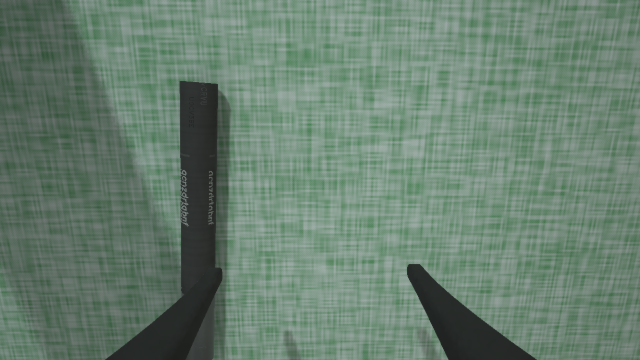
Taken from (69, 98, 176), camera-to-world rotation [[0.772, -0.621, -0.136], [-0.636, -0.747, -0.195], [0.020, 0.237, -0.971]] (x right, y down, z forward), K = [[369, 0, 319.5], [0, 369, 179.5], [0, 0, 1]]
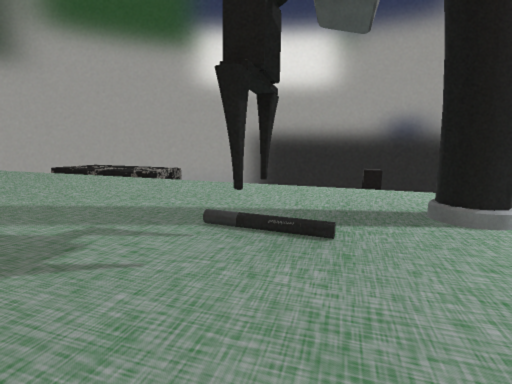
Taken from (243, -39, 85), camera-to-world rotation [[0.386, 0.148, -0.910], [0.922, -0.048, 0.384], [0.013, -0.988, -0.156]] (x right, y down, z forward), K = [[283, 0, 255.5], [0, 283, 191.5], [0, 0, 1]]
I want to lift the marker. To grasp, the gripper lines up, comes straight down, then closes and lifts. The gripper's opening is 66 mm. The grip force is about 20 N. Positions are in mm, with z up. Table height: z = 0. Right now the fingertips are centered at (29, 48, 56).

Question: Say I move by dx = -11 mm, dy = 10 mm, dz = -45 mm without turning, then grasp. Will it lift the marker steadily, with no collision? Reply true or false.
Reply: false

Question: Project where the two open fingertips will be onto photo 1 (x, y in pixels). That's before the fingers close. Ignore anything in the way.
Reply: (212, 226) and (351, 224)

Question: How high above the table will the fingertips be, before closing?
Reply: 11 mm

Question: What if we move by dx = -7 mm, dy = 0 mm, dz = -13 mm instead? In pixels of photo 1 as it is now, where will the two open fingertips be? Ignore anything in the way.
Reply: (217, 268) and (385, 264)

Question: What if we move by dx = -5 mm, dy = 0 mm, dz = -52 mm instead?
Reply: (239, 228) and (372, 226)
